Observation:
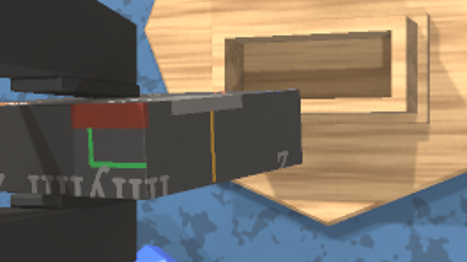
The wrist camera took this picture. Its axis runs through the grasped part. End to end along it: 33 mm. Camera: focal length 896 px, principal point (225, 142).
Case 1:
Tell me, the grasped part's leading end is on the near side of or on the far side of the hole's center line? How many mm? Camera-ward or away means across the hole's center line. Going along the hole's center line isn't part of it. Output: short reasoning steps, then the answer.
Leading end at (200, 126), hole at (305, 66)
Gap along the axis ≈ 57.6 mm
Pushed straight in, it lands at (317, 131)
Its miss has a component of 22.5 px to the near side
Scale that way ≈ 4.87 px/mm
Offset = 22.5 / 4.87 = 4.6 mm
Answer: near side, 4.6 mm
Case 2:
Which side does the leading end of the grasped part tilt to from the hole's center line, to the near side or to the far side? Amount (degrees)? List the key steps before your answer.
Leading end at (200, 126)
30 mm back along its center line: (47, 147)
If it were straight, that would be at (88, 122)
The difference has a component of 40.5 px to the far side
At about 8.05 px/mm, that's 40.5 / 8.05 = 5.0 mm
Its tail end leans asin(5.0 / 30) = 10° that way, so its leading end points to the near side
Answer: near side, 10°
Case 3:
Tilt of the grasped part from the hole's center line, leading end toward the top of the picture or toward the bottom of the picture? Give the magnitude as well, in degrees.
up, 7°
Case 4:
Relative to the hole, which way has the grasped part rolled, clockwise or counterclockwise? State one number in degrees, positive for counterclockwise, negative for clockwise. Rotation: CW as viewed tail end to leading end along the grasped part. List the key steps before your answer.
Across its leading end, its midline runs from (199, 92) to (202, 161)
Matched to the hole, that would run from (199, 92) to (202, 161)
So it's rolled about 0°
Answer: 0
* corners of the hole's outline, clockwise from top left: (224, 38), (391, 30), (391, 97), (224, 100)
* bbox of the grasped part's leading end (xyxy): [111, 89, 302, 163]
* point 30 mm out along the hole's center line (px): (253, 52)
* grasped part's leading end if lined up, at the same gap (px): (184, 34)
